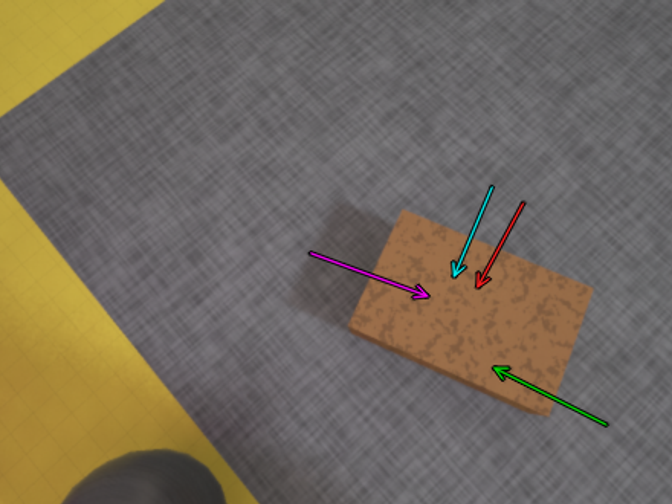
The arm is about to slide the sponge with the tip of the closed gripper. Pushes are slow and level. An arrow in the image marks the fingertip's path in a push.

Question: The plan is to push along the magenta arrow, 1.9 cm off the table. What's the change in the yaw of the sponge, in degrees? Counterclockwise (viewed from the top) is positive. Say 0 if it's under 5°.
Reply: 0
